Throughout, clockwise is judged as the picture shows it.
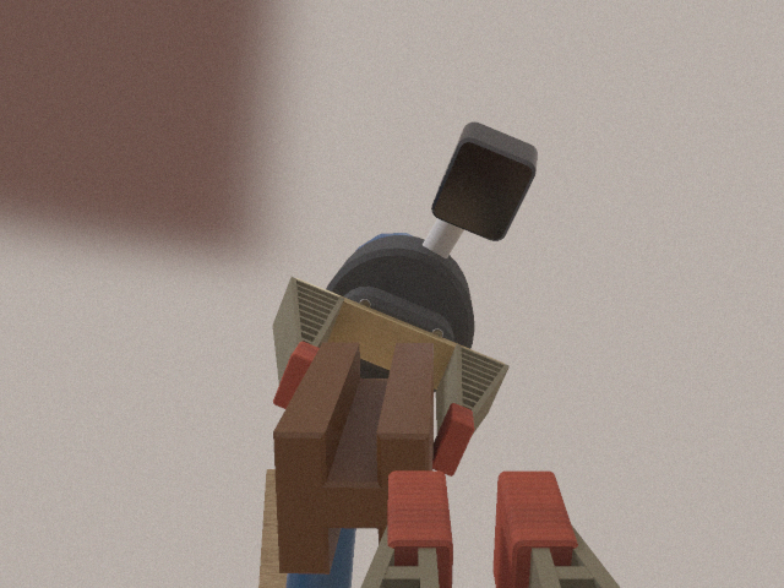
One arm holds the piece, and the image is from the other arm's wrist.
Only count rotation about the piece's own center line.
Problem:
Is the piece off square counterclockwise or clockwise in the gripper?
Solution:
Counterclockwise
